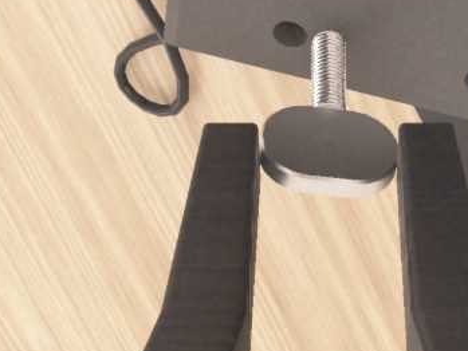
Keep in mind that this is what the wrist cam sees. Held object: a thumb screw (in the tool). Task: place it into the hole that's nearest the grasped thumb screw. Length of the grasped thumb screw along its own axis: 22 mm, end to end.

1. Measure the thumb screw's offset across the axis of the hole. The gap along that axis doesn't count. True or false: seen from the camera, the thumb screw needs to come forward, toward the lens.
False

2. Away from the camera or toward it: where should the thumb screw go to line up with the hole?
Away from it

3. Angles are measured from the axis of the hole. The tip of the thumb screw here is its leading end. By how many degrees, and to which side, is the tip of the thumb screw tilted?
10° to the left

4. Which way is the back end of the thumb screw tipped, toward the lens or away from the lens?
Toward the lens

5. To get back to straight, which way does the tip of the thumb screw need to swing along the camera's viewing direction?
Toward the camera

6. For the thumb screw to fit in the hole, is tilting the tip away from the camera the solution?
No

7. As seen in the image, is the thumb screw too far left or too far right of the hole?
Too far right

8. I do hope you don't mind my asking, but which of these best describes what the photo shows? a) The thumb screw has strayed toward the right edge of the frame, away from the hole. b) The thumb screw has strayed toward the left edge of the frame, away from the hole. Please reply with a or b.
a

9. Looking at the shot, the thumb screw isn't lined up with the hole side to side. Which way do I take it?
Left
